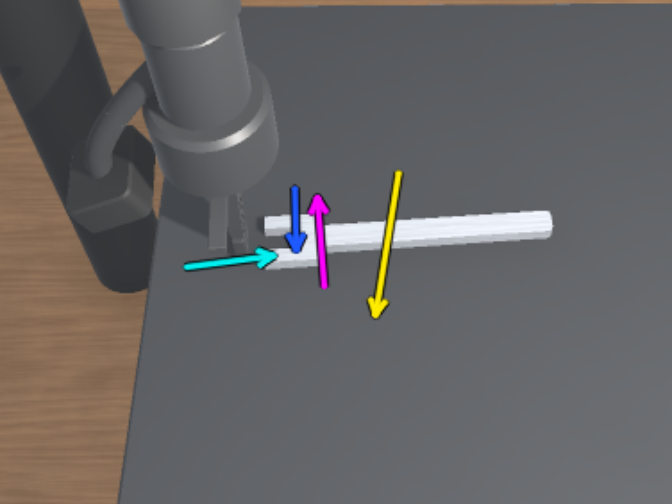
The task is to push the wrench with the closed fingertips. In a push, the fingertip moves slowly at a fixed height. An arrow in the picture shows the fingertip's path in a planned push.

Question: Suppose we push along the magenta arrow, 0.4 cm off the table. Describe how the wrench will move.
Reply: It slides, and turns clockwise by about 30° (seen from above).

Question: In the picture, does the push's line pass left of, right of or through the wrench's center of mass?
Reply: Left of it

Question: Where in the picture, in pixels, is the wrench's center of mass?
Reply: (395, 234)

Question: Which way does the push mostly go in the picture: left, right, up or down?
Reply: up
